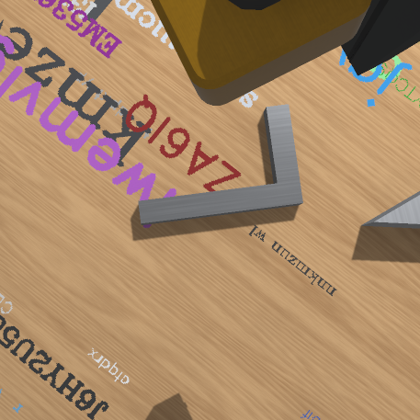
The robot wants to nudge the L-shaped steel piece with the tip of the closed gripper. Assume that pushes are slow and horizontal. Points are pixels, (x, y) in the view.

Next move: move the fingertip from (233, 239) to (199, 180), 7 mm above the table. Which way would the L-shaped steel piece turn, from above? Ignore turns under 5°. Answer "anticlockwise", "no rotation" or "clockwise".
clockwise
